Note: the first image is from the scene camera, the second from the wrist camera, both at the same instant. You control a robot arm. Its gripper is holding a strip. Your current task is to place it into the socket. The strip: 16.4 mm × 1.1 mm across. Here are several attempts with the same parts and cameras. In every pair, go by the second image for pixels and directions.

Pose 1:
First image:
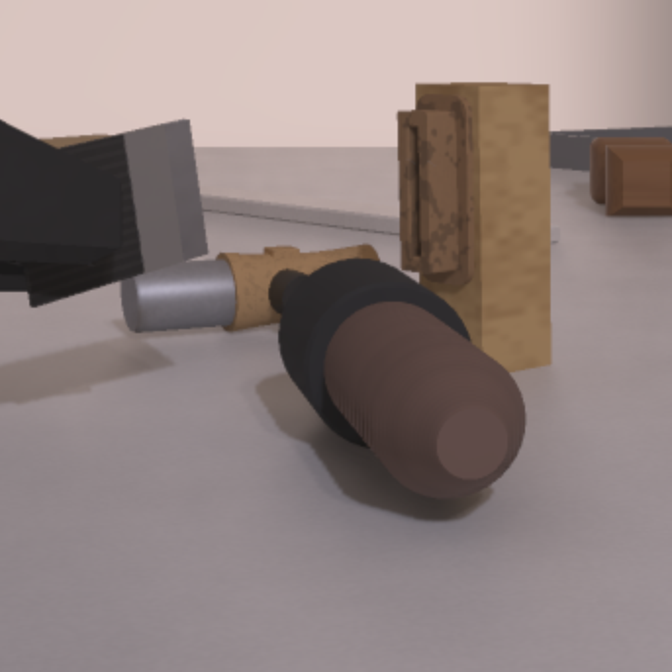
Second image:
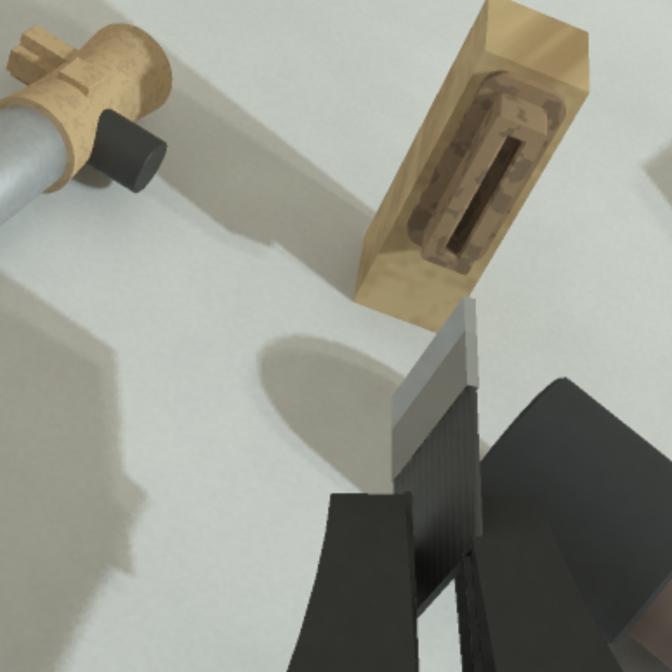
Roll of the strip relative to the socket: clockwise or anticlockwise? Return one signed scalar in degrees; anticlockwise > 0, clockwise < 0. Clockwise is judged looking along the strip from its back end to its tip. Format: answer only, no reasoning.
-1
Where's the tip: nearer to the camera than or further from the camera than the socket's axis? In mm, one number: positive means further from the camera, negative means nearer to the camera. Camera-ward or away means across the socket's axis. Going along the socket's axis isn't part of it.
-3.8
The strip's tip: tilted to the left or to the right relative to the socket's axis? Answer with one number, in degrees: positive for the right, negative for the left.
-5
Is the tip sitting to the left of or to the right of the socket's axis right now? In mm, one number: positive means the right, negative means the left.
-3.7
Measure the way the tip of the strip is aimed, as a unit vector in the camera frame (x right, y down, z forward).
[0.03, -0.76, 0.65]
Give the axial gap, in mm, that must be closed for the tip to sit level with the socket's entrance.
30.1 mm

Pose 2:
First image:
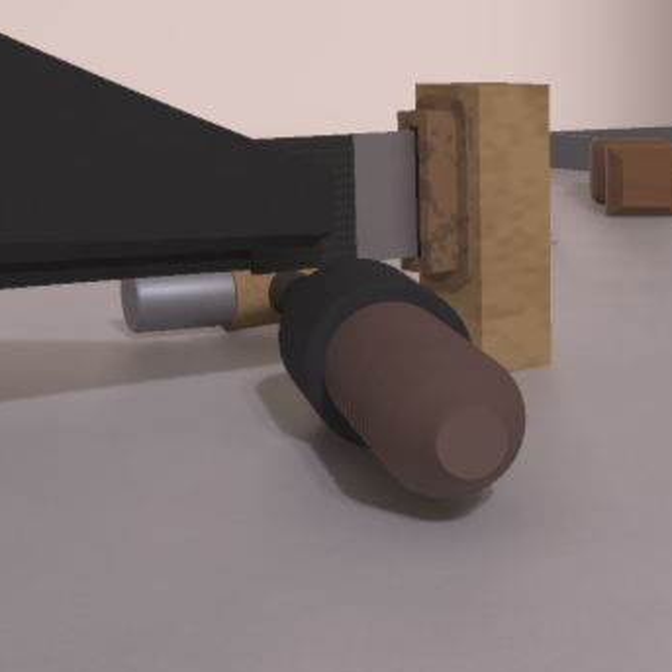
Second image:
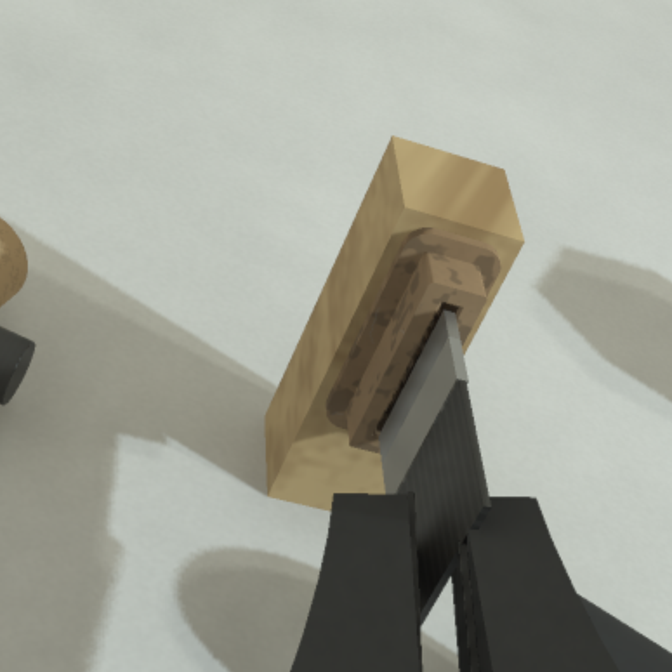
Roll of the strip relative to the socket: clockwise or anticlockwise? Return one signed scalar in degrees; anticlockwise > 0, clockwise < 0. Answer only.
0
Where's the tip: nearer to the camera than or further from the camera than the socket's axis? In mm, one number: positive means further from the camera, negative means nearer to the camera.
0.1
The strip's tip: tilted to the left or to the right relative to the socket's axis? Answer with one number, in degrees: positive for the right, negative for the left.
0
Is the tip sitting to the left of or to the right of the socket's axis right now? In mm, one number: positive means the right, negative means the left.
-0.1
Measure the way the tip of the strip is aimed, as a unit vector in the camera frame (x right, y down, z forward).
[-0.06, -0.59, 0.80]
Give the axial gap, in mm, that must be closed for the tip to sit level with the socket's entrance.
0.2 mm

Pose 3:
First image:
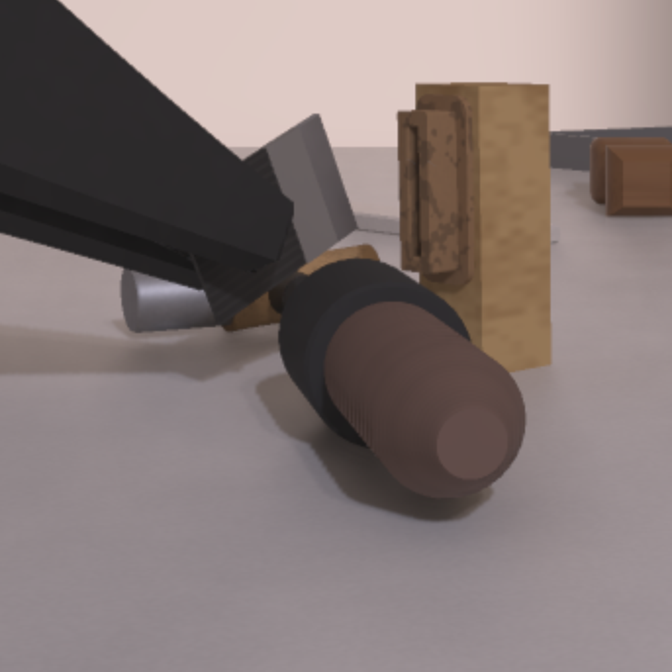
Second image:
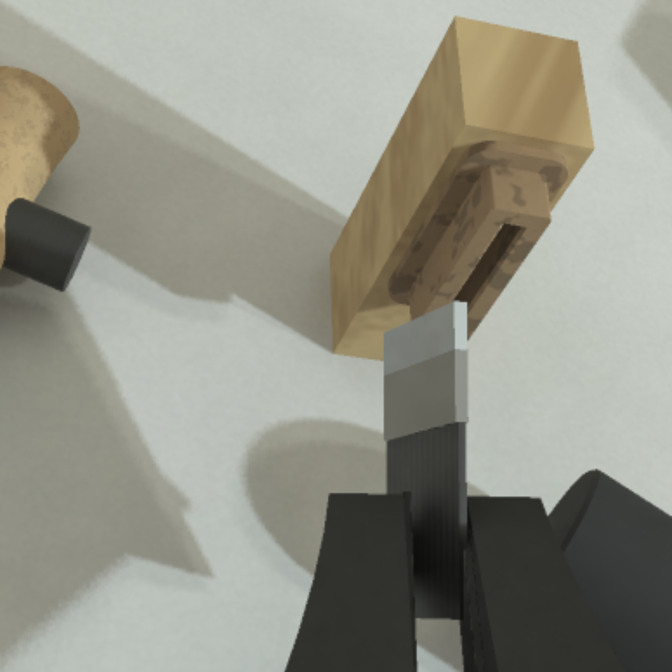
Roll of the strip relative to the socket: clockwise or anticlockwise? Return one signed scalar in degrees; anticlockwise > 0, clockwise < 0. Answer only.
-1
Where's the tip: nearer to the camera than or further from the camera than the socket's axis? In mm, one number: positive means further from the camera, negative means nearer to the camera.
-5.2
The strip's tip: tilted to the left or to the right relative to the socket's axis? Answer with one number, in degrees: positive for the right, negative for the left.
4
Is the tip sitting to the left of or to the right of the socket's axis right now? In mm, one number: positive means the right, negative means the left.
-5.2
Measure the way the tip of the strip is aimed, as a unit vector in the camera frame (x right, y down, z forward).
[0.00, -0.98, 0.19]
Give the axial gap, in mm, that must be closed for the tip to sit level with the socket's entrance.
7.2 mm

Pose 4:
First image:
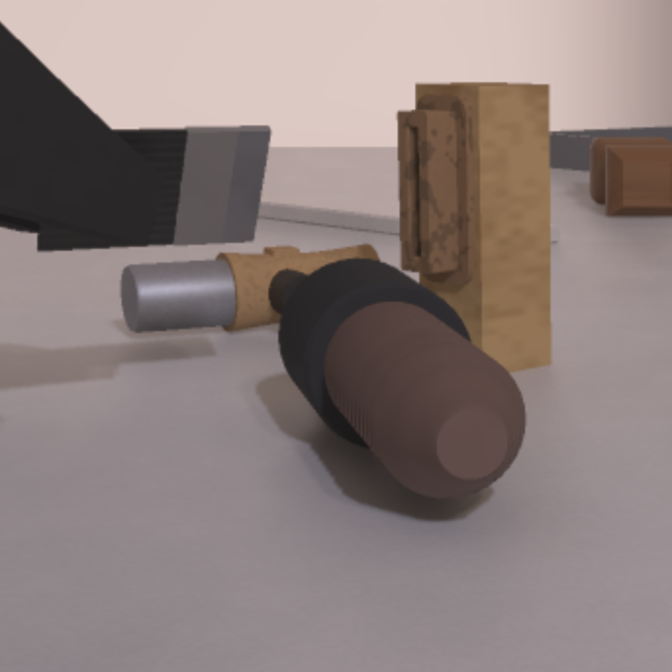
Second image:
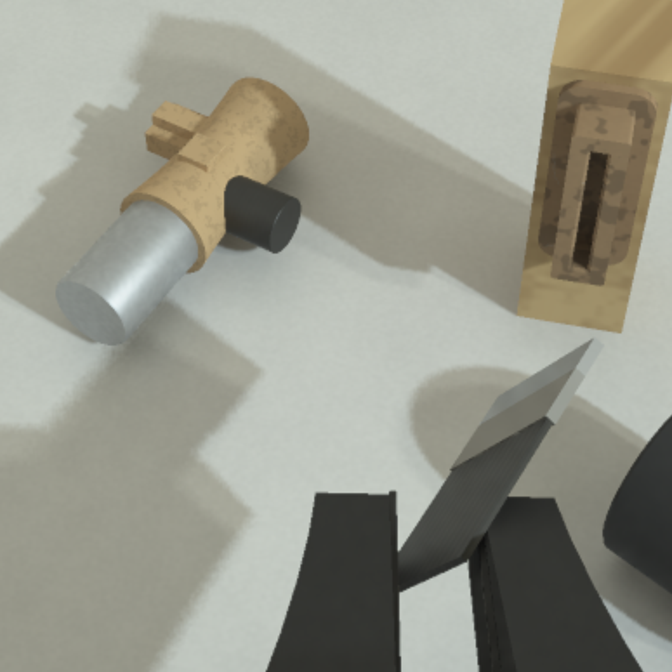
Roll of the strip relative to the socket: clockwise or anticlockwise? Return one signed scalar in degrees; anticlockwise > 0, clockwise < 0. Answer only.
-30
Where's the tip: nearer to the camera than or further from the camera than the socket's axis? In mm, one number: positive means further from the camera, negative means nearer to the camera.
-2.3
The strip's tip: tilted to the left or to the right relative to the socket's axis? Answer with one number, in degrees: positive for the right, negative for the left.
18
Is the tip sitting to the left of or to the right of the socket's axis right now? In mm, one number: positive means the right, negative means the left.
-1.3
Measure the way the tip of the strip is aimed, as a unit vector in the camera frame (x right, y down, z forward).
[0.51, -0.65, 0.56]
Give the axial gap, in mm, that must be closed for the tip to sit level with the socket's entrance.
23.2 mm

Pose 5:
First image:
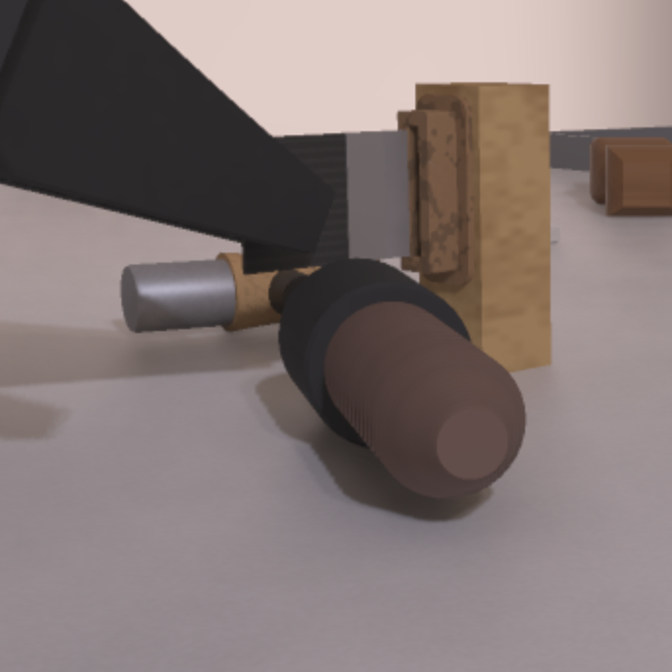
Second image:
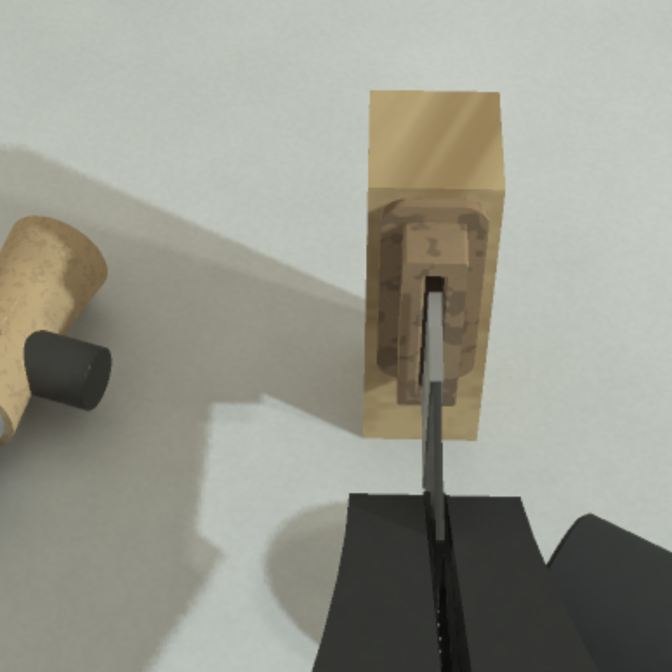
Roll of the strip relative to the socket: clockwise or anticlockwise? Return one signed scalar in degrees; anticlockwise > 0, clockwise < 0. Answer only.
0
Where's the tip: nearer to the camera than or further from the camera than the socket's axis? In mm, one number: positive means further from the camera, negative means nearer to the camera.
0.0
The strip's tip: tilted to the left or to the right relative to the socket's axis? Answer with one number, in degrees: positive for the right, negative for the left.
0
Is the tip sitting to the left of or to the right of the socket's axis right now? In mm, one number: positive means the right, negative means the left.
0.0
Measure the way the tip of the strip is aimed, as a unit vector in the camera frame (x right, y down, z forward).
[0.03, -0.76, 0.65]
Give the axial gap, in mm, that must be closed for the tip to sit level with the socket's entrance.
1.4 mm

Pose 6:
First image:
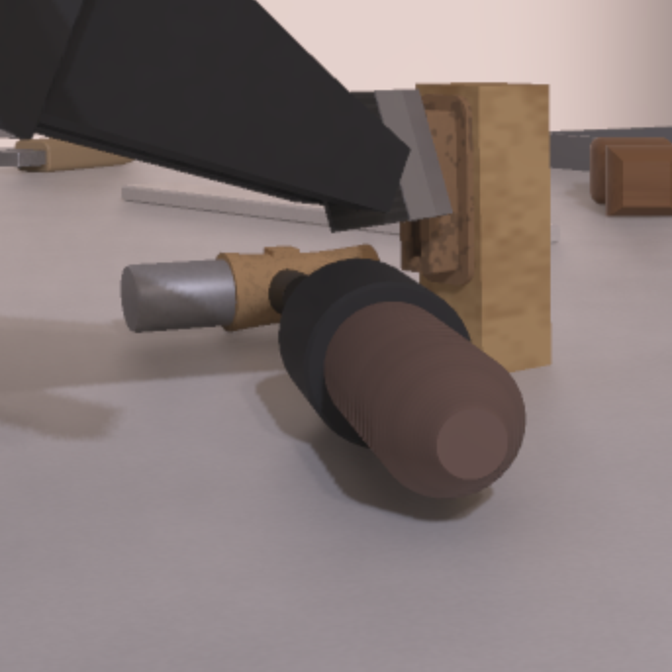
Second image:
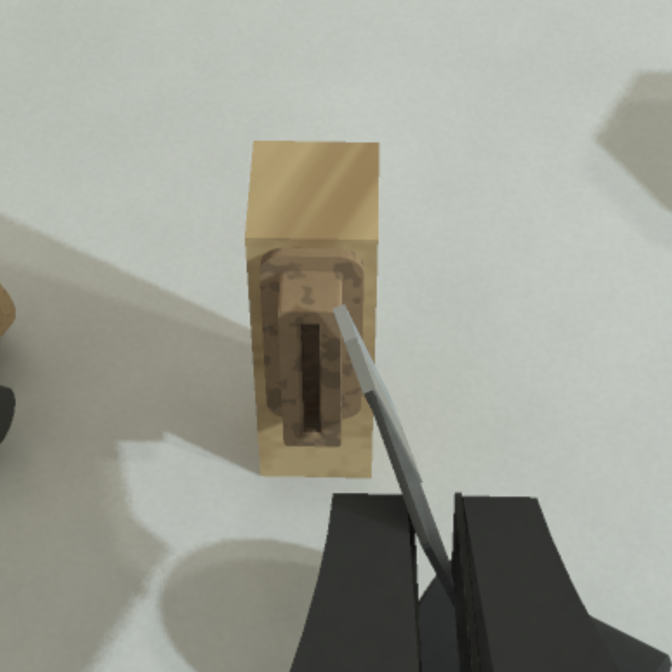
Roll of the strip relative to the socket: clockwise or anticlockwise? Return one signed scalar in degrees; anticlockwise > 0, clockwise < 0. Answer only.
17
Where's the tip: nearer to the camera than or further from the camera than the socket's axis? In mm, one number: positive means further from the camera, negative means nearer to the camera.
-5.7
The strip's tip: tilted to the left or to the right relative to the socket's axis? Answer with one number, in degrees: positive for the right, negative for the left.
-17
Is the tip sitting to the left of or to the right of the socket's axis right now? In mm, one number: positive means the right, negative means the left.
4.9
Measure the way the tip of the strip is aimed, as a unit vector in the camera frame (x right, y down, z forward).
[-0.26, -0.72, 0.64]
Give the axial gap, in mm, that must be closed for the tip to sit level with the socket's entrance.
1.1 mm
